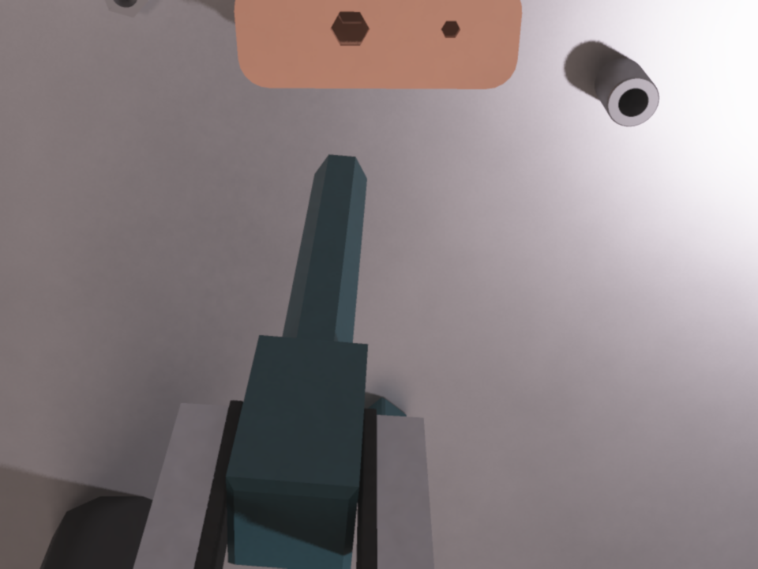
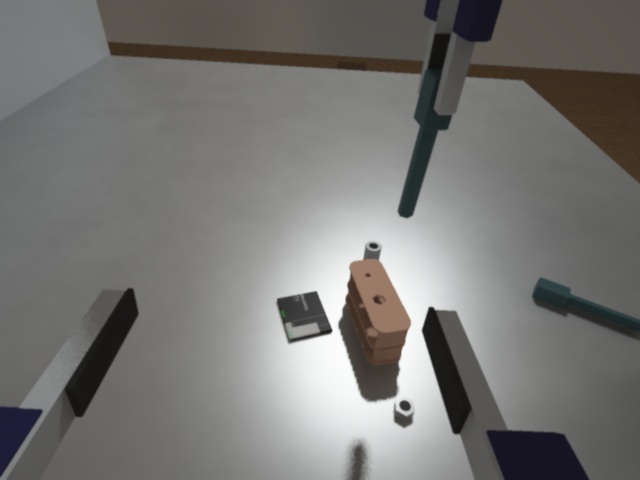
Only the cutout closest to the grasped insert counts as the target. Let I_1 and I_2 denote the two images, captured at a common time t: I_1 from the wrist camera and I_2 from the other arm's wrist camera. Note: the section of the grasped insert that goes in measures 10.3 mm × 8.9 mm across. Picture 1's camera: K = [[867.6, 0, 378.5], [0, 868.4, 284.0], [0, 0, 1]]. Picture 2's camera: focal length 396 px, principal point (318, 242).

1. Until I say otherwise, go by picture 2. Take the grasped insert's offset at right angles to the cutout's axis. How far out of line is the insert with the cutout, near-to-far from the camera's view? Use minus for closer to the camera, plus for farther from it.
+2.7 mm
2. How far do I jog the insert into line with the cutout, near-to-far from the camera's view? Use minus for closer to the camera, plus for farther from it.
-2.7 mm
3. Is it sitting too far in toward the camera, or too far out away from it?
Too far out away from it
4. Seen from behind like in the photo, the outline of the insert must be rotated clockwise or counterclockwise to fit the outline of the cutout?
counterclockwise
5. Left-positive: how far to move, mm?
4.6 mm
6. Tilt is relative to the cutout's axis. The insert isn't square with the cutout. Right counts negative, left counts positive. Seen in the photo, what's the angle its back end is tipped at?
-2°
